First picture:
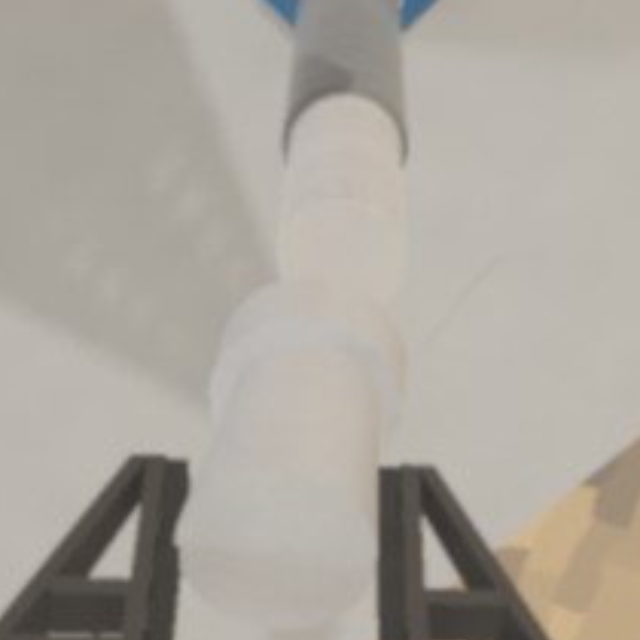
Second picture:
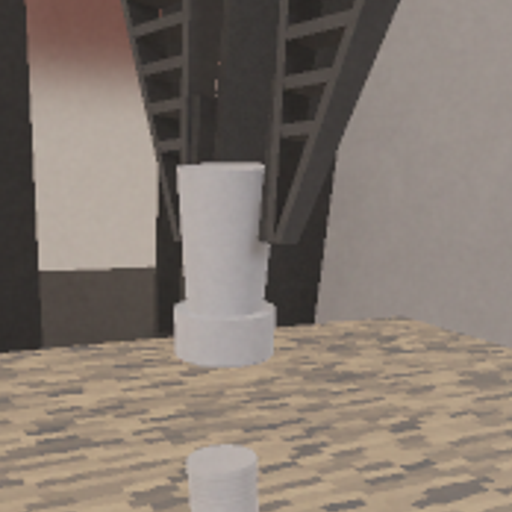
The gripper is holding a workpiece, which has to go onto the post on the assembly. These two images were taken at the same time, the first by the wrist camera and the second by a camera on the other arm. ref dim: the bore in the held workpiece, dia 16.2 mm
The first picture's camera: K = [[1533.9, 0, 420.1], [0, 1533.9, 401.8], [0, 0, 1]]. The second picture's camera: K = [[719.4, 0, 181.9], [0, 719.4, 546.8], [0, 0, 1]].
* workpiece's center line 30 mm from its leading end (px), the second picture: [227, 185]
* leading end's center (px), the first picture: [314, 357]

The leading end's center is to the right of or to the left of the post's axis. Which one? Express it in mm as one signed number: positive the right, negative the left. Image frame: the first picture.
-2.6
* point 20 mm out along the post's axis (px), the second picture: [216, 367]
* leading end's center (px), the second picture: [223, 353]

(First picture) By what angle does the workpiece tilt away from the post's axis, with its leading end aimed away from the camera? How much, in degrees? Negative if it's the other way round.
-2

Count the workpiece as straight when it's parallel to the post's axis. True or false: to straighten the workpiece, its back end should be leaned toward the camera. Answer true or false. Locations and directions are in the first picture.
true
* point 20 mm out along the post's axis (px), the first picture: [339, 344]
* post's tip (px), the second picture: [221, 457]
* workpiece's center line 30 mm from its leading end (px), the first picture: [280, 531]
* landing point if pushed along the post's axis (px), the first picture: [320, 260]
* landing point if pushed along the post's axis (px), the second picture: [229, 461]
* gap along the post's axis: 23.2 mm

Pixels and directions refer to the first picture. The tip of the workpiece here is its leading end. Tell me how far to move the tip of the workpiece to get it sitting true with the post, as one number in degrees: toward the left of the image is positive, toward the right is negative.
4°

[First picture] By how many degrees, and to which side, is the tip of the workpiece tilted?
4° to the right
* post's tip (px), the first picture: [341, 262]
